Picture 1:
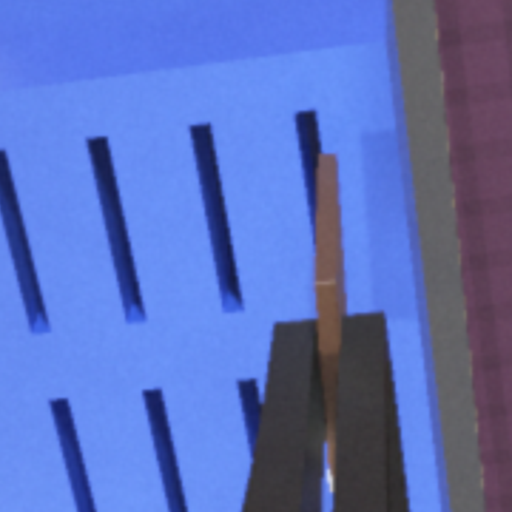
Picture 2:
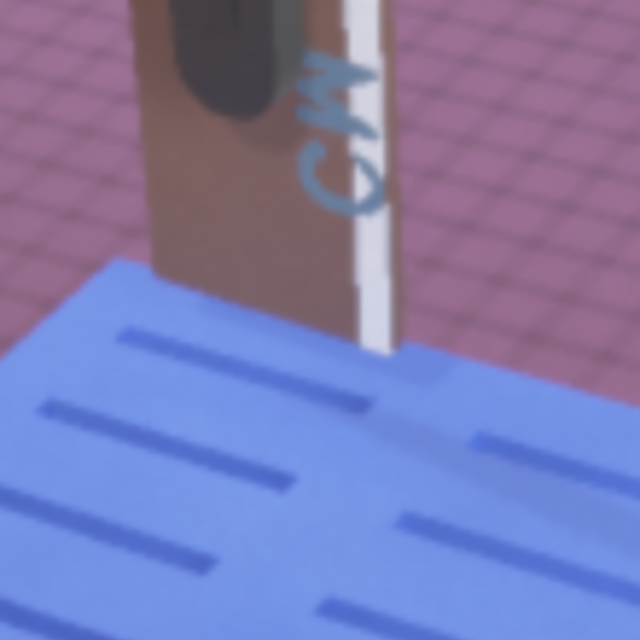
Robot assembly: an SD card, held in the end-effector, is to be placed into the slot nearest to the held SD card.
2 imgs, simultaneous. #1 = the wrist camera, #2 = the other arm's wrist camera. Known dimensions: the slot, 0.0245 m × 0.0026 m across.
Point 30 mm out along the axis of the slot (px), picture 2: x=221, y=52

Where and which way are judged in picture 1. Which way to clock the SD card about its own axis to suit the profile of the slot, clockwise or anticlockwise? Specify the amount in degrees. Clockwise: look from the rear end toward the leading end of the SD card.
Anticlockwise, 4°

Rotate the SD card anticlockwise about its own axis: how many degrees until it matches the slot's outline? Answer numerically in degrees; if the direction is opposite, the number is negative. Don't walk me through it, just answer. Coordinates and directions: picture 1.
4
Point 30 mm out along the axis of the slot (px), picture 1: x=310, y=336
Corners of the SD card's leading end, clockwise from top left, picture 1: x=318, y=153, x=337, y=152, x=349, y=343, x=331, y=344

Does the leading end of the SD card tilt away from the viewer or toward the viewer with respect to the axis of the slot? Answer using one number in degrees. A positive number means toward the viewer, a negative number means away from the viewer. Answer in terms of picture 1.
-1
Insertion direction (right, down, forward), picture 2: [0.07, 0.79, 0.61]

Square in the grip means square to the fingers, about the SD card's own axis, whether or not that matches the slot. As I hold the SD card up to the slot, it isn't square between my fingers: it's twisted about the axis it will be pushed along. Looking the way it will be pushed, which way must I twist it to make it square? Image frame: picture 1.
Counterclockwise

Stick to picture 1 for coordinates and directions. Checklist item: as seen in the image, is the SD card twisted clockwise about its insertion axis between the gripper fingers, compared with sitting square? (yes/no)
Yes
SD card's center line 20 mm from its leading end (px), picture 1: x=333, y=333
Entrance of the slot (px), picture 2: x=242, y=369
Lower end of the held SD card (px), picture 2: x=277, y=312
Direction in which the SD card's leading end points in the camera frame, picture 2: [0.08, 0.80, 0.59]

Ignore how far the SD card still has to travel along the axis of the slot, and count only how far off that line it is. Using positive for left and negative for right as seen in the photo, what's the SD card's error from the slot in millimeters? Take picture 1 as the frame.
-2.0 mm

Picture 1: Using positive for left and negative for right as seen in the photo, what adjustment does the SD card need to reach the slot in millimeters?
+2.0 mm
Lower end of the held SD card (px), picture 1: x=334, y=251
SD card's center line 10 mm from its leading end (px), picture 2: x=270, y=206
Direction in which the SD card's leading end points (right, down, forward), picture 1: [0.05, -0.53, 0.85]

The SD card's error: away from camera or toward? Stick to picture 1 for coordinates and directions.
Away from the camera.

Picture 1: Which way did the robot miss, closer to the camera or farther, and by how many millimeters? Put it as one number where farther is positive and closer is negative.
+2.5 mm
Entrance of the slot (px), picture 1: x=319, y=209
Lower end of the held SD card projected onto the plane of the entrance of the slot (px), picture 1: x=335, y=229
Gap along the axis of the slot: 0.0057 m
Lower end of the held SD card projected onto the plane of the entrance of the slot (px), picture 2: x=280, y=369
